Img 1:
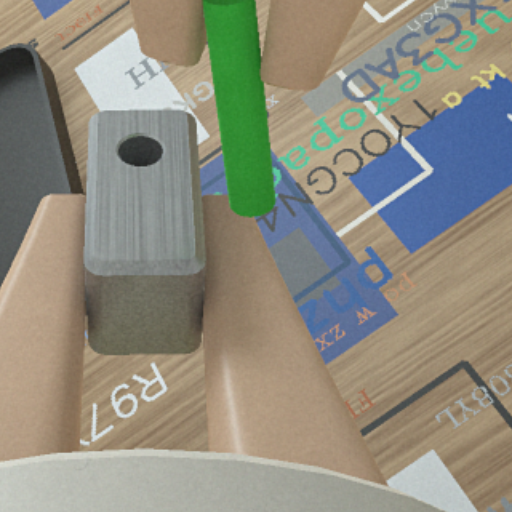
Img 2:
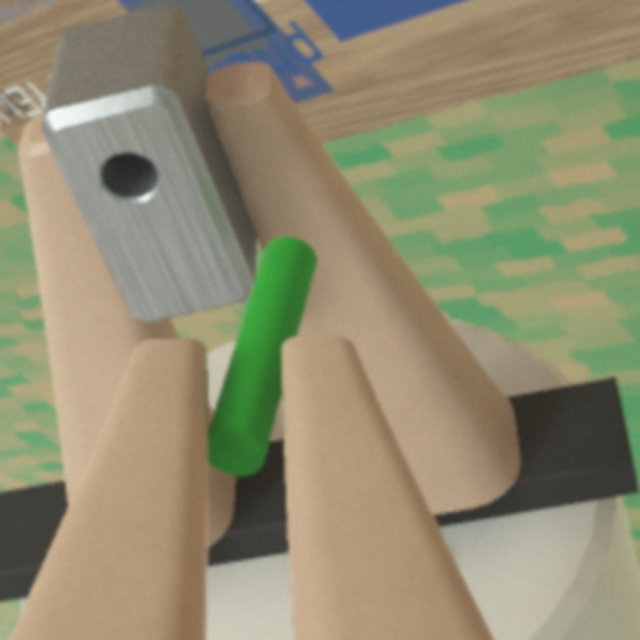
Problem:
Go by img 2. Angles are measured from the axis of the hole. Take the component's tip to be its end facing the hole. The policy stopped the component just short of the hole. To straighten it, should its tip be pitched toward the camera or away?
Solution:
Its tip should be pitched toward the camera.
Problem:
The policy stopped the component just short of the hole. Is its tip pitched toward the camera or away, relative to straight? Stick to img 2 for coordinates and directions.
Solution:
Its tip is pitched away from the camera.
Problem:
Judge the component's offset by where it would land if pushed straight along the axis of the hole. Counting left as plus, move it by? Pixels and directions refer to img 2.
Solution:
17.9 mm
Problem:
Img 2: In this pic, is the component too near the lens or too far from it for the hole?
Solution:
Too far
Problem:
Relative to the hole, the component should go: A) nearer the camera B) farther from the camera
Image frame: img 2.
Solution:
A
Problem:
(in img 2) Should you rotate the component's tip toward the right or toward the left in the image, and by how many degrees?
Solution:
Toward the left, 10°
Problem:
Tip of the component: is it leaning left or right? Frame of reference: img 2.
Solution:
Right.
